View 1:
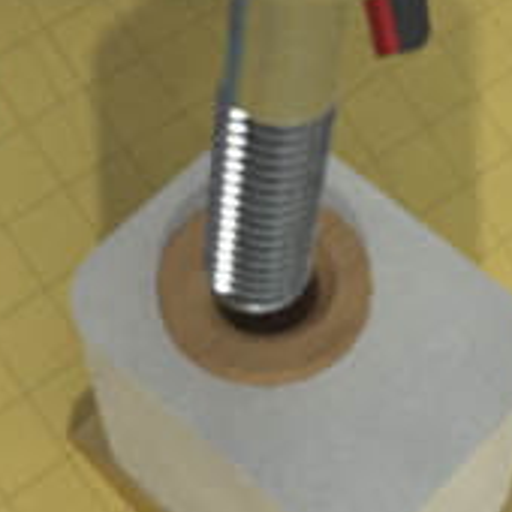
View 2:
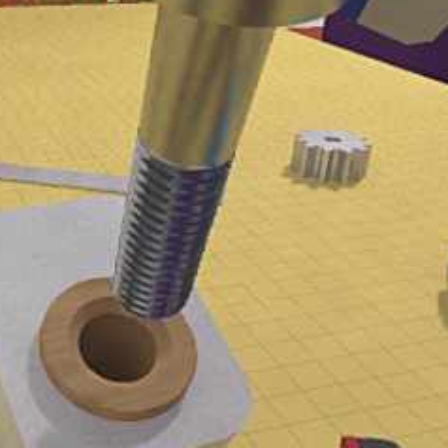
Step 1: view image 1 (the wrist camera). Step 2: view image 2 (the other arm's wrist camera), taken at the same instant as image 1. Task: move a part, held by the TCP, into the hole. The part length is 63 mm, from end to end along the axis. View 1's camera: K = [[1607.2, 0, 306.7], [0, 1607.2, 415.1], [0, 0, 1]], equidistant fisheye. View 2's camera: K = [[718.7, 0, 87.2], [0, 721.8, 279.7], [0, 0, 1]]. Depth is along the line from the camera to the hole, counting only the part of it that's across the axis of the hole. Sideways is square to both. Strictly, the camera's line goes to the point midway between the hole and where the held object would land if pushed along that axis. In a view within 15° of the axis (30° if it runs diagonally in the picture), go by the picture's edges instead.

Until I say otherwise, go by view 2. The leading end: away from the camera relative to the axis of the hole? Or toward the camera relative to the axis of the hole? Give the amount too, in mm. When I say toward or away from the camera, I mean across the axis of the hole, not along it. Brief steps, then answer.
View 2: leading end at (150, 290), hole at (120, 340)
View 1: leading end at (255, 269), hole at (264, 279)
Let g be the gap along the axis, d the offset away from view 2's camera, and s the offset to the right in view 2
s ≈ 1.0 mm
In view 2 it looks 8.6 mm out along the axis: 0.58 g + 0.82 d - 0.01 s = 8.6
In view 1 it looks 1.1 mm out along the axis: 0.49 g - 0.87 d - 0.01 s = 1.1
Solving: g = 9.3 mm, d = 3.9 mm
=> Away, 3.9 mm

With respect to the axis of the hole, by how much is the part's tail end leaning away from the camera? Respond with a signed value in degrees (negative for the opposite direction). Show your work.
Leading end at (150, 290)
30 mm back along its center line: (185, 145)
If it were straight, that would be at (216, 141)
The difference has a component of 13.4 px toward the camera
At about 5.43 px/mm, that's 13.4 / 5.43 = 2.5 mm
Its tail end leans asin(2.5 / 30) = 5° that way, so its leading end points away from the camera
=> -5

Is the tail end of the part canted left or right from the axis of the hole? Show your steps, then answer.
Leading end at (150, 290)
30 mm back along its center line: (185, 145)
If it were straight, that would be at (216, 141)
The difference has a component of 26.8 px left
At about 8.53 px/mm, that's 26.8 / 8.53 = 3.1 mm
Its tail end leans asin(3.1 / 30) = 6° that way, so its leading end points right
=> Left
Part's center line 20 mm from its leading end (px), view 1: (269, 157)
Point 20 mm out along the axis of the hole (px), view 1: (260, 187)
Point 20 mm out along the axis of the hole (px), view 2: (154, 262)
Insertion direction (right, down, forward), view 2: [-0.19, 0.59, 0.78]
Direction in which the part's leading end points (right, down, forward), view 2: [-0.07, 0.57, 0.82]
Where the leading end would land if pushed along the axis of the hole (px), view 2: (134, 324)
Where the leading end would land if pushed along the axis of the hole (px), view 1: (257, 309)
